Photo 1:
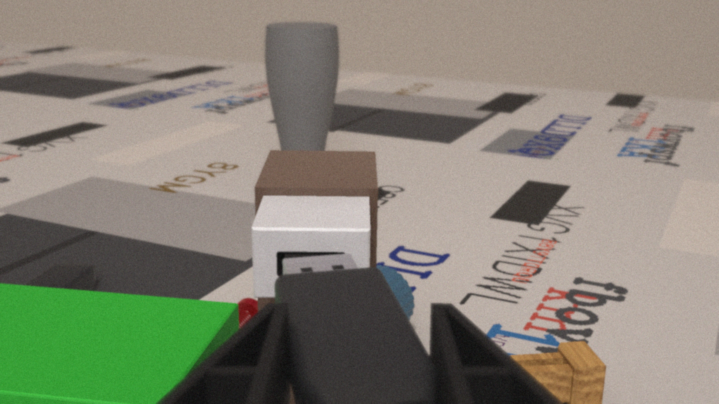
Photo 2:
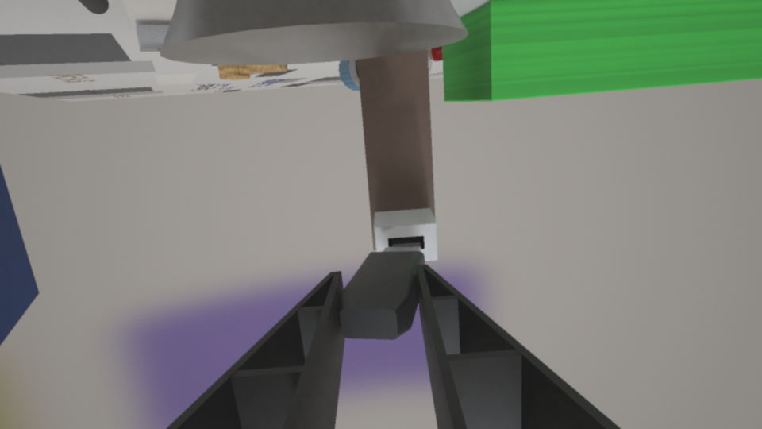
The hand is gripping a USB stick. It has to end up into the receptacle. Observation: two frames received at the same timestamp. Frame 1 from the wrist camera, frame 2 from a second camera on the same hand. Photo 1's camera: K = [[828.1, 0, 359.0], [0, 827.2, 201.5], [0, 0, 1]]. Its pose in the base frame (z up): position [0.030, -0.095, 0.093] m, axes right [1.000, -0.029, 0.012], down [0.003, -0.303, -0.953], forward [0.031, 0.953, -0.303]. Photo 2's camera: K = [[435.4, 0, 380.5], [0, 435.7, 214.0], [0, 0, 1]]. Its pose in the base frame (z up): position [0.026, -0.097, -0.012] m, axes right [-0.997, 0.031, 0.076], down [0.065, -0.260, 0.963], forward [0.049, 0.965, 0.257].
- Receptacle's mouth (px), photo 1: (311, 264)
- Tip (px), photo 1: (317, 267)
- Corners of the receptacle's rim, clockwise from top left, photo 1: (276, 251), (345, 252), (345, 277), (276, 276)
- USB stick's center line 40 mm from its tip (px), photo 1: (365, 390)
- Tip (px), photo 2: (403, 253)
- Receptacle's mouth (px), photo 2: (406, 243)
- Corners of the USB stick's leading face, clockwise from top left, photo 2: (385, 247), (420, 246), (421, 259), (386, 259)
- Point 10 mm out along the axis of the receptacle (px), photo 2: (408, 253)
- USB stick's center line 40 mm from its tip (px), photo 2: (377, 306)
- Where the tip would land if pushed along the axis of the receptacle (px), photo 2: (402, 248)
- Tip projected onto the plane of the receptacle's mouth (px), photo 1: (318, 256)
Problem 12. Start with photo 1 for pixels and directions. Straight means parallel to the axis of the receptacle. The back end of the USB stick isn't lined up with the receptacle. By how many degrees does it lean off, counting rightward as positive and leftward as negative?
+11.9°
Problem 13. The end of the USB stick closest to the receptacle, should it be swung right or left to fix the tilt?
It should be swung right.
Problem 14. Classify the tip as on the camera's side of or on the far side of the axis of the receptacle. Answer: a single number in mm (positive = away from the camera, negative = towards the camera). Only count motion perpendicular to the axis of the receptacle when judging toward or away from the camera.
-1.7
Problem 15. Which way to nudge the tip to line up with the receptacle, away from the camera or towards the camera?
Away
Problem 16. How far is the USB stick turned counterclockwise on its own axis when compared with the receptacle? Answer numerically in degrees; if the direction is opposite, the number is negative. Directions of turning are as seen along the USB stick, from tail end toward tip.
0.7
